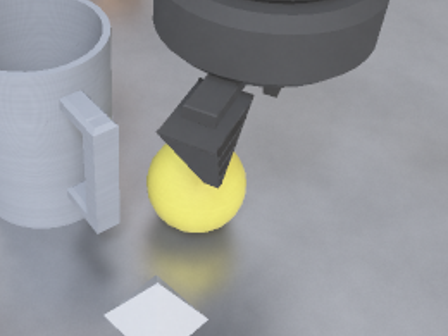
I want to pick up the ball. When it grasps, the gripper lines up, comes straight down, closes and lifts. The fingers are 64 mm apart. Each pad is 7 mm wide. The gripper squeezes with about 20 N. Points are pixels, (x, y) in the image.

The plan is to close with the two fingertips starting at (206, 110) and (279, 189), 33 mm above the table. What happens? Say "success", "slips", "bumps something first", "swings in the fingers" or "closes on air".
closes on air
